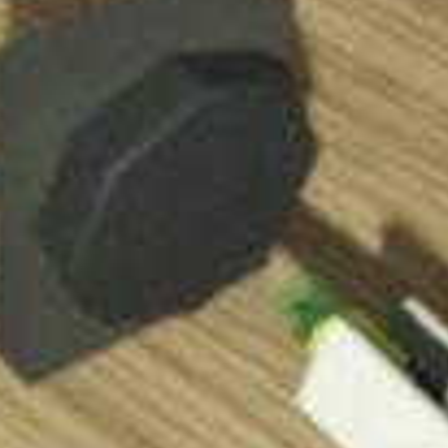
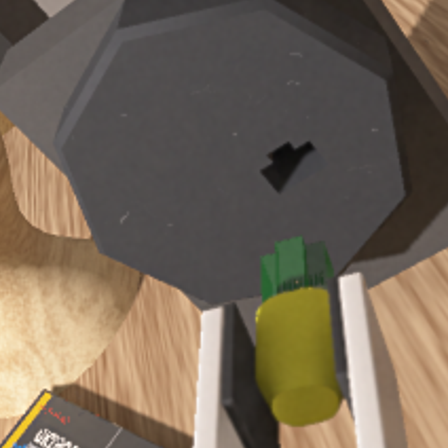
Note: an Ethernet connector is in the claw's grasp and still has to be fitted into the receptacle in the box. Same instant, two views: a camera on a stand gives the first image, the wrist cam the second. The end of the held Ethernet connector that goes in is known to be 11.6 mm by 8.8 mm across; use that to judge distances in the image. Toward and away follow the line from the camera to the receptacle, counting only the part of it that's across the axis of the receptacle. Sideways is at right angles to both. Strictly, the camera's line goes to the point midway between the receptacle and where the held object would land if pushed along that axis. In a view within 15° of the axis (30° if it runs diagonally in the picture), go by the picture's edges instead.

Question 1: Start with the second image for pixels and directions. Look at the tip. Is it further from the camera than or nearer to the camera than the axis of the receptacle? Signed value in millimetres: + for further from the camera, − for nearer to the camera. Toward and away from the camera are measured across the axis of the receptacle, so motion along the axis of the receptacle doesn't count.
4

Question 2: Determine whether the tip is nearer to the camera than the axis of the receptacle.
No

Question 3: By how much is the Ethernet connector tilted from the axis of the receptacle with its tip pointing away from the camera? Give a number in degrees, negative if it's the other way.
0

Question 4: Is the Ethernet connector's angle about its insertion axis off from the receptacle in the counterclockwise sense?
No.

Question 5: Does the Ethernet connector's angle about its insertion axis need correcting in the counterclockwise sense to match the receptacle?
Yes.

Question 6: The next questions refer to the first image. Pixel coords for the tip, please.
[292, 290]

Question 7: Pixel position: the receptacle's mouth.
[235, 212]

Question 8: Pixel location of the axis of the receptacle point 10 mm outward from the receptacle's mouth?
[261, 237]

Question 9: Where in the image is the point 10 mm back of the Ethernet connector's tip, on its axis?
[320, 317]

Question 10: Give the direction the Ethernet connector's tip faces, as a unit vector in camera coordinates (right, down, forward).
[-0.56, -0.52, 0.65]

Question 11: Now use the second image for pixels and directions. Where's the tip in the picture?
[297, 261]

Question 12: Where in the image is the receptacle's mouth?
[293, 168]

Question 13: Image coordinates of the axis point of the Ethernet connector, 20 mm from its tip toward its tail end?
[301, 336]

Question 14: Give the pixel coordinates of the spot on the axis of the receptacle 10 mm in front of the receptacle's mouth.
[295, 196]

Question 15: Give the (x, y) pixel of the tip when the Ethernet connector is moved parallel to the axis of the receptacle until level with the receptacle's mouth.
[292, 185]

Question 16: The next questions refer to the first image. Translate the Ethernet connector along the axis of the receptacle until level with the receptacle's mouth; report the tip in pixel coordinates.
[226, 226]
